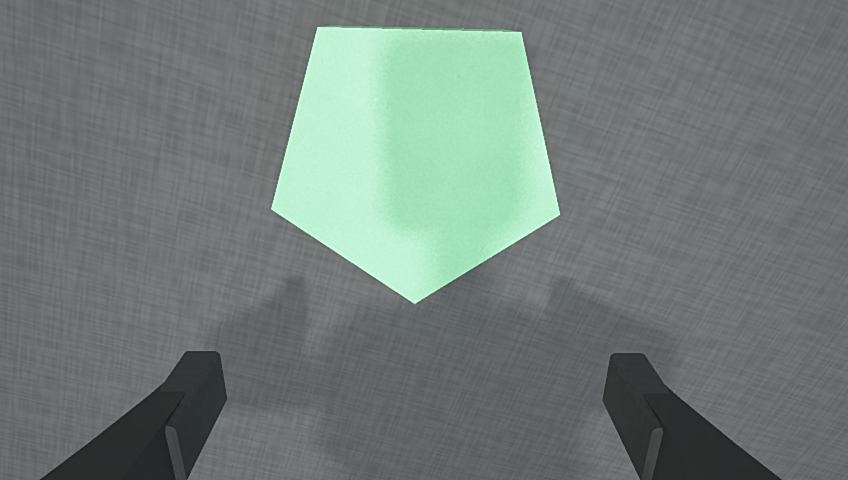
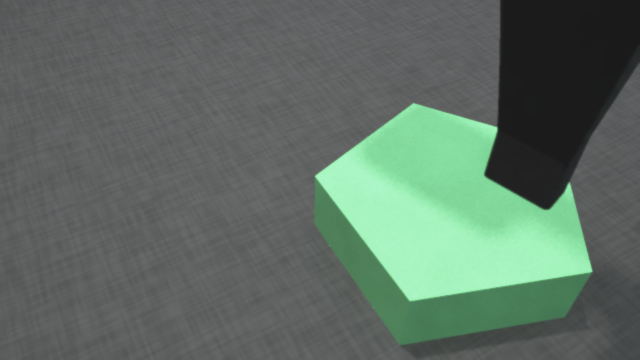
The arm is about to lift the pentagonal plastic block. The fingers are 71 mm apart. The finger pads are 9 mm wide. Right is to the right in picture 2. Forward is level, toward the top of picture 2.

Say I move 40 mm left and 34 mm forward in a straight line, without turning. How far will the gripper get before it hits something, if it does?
All the way
